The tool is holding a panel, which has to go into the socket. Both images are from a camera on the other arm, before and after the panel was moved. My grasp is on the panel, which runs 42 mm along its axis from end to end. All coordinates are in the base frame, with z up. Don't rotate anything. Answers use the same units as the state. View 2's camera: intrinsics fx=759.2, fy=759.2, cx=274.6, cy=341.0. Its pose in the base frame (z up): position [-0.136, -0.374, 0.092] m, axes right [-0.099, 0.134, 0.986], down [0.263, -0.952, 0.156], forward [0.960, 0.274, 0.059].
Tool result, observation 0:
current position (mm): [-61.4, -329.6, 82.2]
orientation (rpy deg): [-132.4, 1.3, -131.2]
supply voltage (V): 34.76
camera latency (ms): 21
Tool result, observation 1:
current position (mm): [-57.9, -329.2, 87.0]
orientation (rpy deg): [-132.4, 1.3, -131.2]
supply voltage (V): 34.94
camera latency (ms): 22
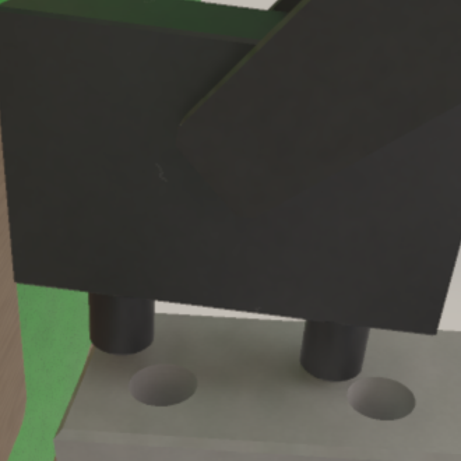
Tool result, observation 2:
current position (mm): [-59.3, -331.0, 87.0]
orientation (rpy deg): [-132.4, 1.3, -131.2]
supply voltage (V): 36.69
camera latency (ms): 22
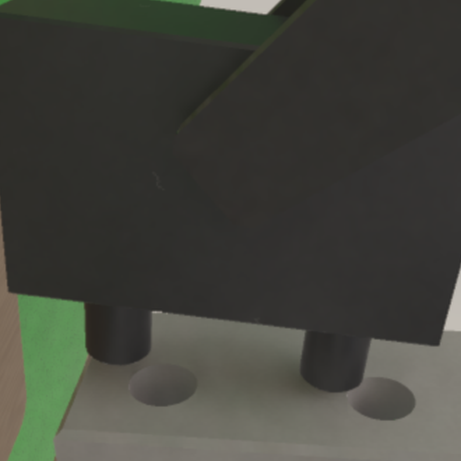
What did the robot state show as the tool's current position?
[-59.3, -331.0, 87.0]

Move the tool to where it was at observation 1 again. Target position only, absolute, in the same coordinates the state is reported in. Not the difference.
[-57.9, -329.2, 87.0]
